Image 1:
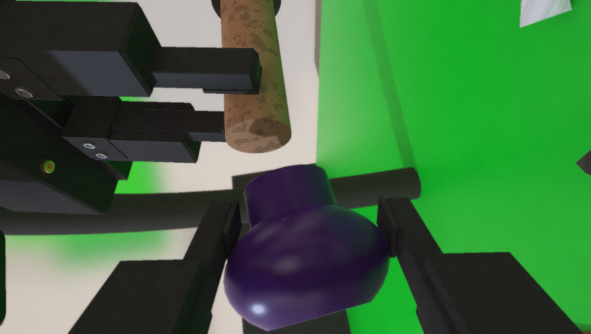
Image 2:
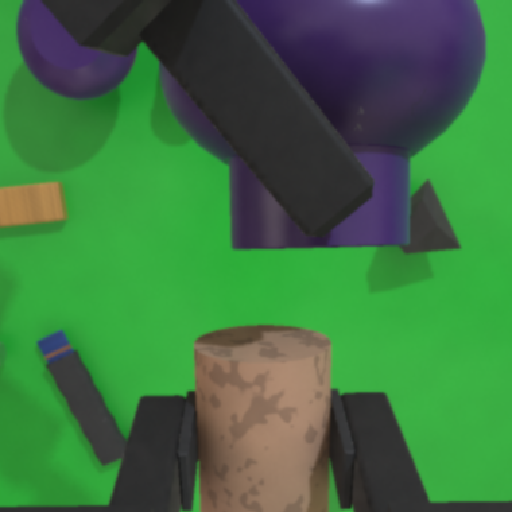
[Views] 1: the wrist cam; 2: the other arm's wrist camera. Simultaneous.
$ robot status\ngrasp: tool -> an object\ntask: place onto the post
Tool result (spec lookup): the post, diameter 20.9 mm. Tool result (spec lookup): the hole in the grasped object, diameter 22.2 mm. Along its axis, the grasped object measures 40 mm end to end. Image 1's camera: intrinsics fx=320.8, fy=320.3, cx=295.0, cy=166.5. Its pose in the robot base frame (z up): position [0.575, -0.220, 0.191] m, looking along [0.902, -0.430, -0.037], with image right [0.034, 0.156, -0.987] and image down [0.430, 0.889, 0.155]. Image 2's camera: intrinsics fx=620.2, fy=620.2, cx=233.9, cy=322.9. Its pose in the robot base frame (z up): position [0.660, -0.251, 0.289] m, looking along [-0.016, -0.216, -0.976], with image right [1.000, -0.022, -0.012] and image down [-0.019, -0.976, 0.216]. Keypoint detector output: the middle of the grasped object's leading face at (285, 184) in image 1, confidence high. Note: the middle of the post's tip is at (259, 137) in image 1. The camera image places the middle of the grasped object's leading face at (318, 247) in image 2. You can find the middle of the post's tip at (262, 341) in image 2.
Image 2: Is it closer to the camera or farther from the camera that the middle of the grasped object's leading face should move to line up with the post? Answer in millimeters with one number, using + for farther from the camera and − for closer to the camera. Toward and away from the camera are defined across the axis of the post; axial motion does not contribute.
-7.1
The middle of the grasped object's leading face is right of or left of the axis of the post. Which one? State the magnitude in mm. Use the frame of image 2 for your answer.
right, 8.7 mm
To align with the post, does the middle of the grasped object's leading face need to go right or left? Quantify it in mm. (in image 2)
left, 8.7 mm
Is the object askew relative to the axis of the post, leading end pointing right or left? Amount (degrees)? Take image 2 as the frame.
right, 1°
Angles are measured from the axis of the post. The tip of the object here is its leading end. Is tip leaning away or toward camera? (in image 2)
toward
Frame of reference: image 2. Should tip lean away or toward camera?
away
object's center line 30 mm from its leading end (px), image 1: (310, 278)
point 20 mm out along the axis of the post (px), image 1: (264, 196)
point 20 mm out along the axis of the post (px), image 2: (260, 208)
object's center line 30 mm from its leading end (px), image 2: (316, 47)
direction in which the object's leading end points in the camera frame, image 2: [0.03, 0.99, 0.13]
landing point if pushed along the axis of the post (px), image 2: (317, 330)
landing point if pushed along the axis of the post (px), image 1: (281, 149)
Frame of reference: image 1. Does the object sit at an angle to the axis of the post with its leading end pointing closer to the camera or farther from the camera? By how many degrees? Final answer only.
farther, 1°
